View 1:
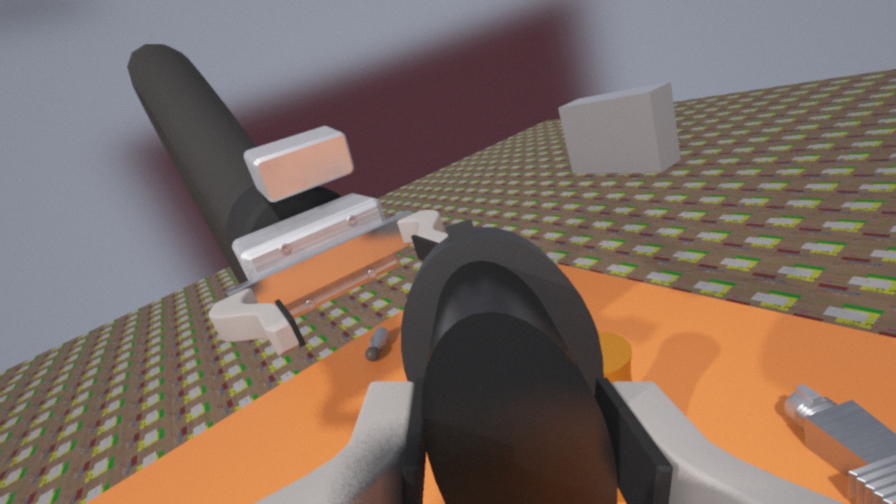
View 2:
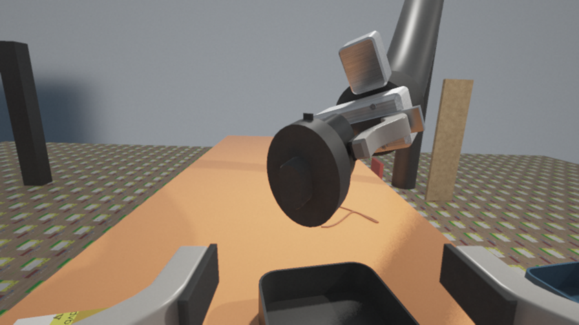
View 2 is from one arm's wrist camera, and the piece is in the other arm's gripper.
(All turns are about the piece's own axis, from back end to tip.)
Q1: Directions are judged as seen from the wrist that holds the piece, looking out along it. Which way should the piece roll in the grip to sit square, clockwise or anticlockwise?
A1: Clockwise
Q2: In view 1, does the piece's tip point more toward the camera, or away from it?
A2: Away
